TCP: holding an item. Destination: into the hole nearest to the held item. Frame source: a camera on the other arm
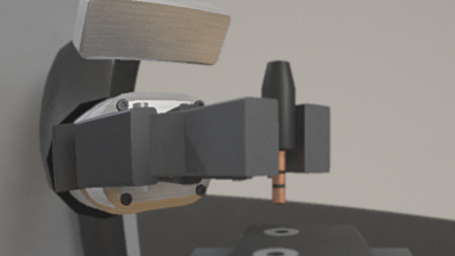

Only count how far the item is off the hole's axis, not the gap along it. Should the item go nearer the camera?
Yes
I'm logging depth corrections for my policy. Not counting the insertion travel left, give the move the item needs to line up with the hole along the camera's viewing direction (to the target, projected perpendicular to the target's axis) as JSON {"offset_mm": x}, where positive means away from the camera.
{"offset_mm": -3}
